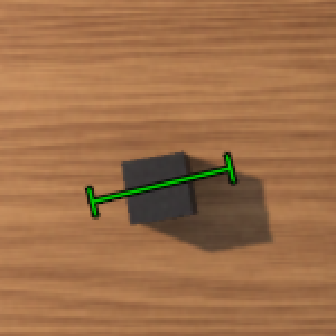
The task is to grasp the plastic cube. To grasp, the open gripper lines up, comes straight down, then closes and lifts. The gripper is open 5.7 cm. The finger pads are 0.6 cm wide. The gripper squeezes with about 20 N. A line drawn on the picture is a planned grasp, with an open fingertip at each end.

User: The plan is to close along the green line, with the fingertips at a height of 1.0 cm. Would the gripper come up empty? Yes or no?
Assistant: No
